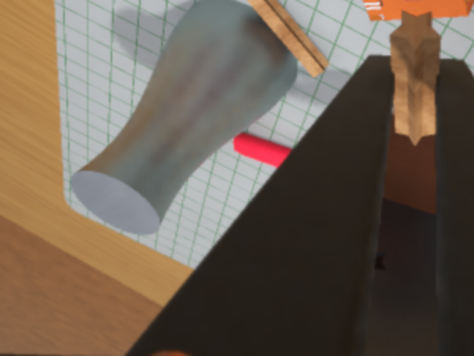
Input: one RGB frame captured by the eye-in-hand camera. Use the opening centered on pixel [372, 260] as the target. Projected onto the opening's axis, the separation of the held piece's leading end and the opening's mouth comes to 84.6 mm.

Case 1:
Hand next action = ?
Swing the held piece's tail end 4° right and 18° to the far side, pivoting on its leading end. Twist it 17° clockwise, as seen from its tail end. Move the held piece 8 mm left and 10 mm to the far side. Then guide it straight in.
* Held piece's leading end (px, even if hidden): [415, 128]
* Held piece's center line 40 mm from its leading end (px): [415, 50]
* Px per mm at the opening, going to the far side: 2.4
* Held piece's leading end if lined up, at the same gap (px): [389, 97]
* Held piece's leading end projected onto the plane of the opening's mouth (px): [391, 288]
